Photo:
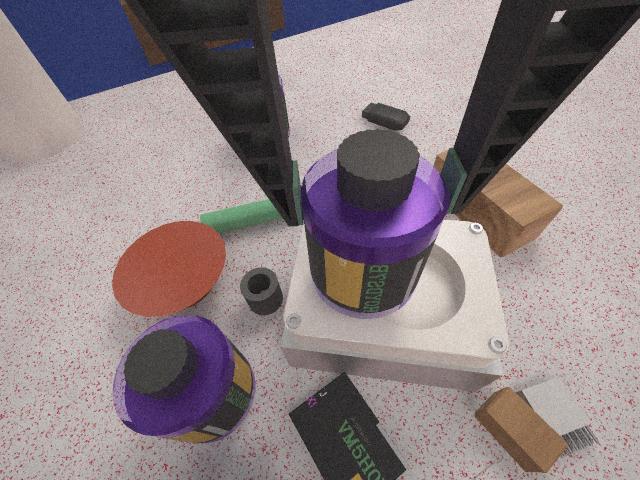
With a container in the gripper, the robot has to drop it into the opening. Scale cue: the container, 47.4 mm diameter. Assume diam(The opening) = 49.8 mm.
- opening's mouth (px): (410, 278)
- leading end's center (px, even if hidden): (362, 271)
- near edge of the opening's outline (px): (401, 327)
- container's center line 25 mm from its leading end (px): (367, 237)
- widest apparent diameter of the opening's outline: 110 px
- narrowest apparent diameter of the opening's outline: 90 px
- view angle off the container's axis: 32°
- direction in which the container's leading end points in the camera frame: [0.04, 0.60, 0.80]
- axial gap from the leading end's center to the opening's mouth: 8 mm
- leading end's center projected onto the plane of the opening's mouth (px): (362, 280)

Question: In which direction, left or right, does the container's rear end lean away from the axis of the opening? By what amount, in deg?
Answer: 0°

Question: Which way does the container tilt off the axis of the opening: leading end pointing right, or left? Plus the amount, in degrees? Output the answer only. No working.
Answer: 0°

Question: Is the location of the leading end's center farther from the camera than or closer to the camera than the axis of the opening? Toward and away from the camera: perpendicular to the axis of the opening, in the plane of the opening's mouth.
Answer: closer

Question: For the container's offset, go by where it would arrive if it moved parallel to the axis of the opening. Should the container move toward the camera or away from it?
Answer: away
